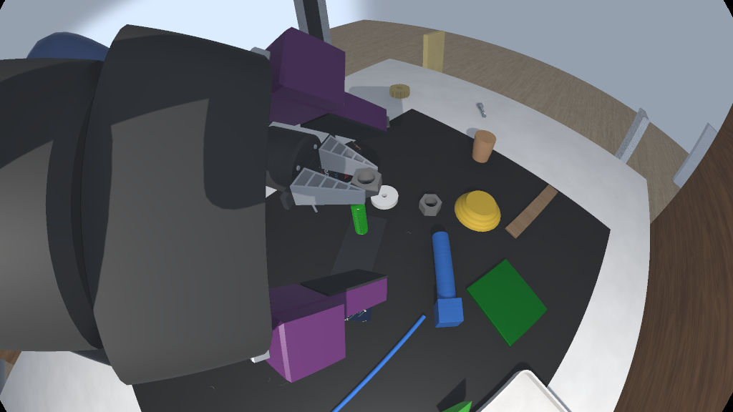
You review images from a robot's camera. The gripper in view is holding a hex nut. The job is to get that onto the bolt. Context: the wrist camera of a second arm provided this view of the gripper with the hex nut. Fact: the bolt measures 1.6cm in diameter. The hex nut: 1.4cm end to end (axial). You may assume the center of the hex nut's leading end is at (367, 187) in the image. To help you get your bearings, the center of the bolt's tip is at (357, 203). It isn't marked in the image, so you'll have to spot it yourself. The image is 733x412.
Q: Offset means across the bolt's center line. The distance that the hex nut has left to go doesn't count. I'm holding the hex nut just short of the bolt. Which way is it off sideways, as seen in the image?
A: Right.

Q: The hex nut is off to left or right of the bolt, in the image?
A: Right

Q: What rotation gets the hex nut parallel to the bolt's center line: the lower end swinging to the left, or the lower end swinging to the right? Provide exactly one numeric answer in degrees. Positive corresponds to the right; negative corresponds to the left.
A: -1

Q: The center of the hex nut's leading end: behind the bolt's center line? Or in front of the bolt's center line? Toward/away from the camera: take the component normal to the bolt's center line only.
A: in front

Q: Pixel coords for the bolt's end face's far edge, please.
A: (357, 198)

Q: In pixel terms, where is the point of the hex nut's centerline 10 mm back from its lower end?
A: (366, 180)

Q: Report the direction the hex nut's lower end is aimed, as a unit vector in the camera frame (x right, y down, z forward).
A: [0.09, 0.63, 0.77]

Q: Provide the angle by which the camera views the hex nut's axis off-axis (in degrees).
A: 43°

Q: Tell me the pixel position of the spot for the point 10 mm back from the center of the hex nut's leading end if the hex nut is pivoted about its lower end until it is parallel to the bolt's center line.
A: (366, 180)

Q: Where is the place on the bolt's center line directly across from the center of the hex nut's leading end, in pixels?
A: (354, 184)
